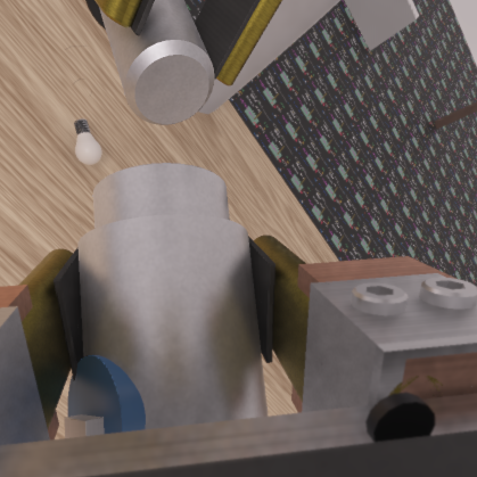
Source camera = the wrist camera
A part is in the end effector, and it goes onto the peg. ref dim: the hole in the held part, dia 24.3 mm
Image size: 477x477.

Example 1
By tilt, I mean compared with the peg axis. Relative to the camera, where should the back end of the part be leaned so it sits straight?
Toward the camera
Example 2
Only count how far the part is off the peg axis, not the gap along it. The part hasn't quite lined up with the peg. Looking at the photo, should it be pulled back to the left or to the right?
It should be pulled back to the right.
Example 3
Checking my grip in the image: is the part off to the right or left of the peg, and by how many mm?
Left, 9.8 mm
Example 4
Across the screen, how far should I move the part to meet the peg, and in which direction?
9.8 mm to the right
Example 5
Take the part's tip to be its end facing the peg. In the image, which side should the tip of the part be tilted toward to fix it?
Left
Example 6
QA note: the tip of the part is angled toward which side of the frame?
Right
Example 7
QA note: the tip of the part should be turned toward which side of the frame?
Left
